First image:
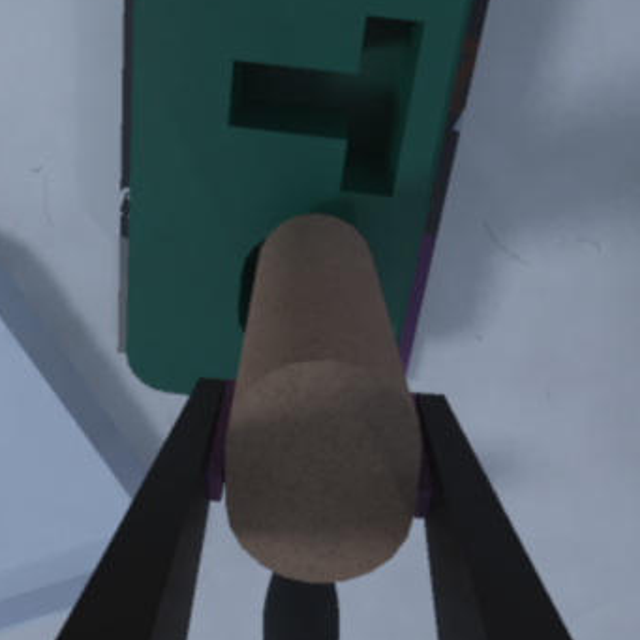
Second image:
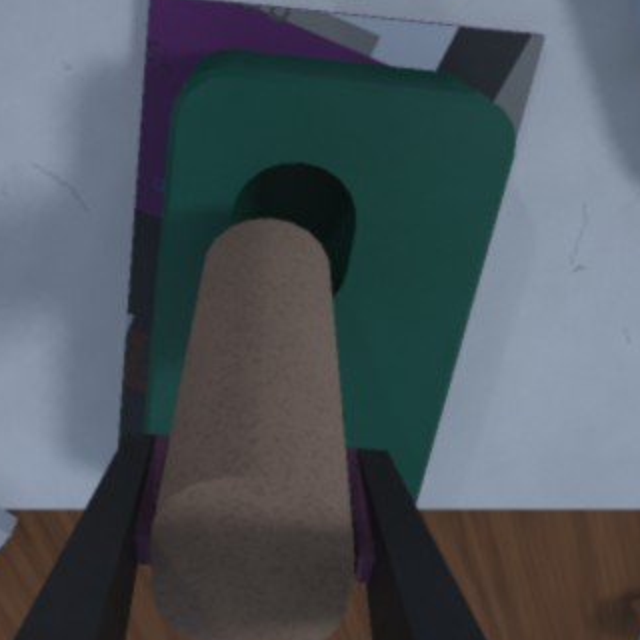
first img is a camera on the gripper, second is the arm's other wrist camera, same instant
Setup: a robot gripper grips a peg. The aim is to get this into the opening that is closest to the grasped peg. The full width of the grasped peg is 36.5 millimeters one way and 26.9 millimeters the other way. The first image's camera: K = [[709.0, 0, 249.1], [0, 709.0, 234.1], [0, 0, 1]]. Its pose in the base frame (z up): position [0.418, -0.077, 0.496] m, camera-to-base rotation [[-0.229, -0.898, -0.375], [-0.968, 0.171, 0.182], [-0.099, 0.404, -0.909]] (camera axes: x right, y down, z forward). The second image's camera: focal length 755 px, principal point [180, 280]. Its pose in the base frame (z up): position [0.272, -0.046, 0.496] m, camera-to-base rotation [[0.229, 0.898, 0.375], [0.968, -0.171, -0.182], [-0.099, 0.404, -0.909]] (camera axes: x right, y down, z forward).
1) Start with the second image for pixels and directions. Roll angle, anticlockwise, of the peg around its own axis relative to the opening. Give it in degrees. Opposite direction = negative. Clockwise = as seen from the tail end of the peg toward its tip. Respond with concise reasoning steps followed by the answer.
Across its tip, its midline runs from [202, 290] to [327, 298]
Matched to the opening, that would run from [203, 286] to [326, 302]
So it's rolled about 5° anticlockwise
Final answer: 5

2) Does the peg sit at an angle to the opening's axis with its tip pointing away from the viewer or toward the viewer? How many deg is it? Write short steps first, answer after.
If it were straight, the peg would be seen about 25° from end-on
It's seen about 32° from end-on
Its tail end leans 32 - 25 = 7° away from the viewer, so its tip points toward the viewer
Final answer: 7° toward

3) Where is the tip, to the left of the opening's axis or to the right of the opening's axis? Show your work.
Tip at [264, 294], opening at [289, 243]
Gap along the axis ≈ 9.6 mm
Pushed straight in, it lands at [264, 276]
Its miss has a component of 26.8 px to the left
Scale that way ≈ 4.47 px/mm
Offset = 26.8 / 4.47 = 6.0 mm
Final answer: left

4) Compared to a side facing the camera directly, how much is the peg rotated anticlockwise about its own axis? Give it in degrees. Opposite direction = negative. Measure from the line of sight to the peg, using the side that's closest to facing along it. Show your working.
Across its tip, its midline runs from [202, 290] to [327, 298]
Square to the camera, that would run from [202, 290] to [327, 298]
So it's rolled about 0°
Final answer: 0

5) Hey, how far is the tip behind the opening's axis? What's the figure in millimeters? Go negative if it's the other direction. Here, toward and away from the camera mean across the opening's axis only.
7.9

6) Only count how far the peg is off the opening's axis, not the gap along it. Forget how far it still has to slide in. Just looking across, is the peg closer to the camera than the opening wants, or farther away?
farther away
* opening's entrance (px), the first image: [292, 298]
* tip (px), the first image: [313, 287]
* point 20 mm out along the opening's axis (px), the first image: [288, 340]
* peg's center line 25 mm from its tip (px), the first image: [315, 333]
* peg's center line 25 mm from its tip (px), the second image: [260, 363]
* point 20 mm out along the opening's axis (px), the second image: [293, 279]
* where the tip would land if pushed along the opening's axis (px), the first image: [314, 269]
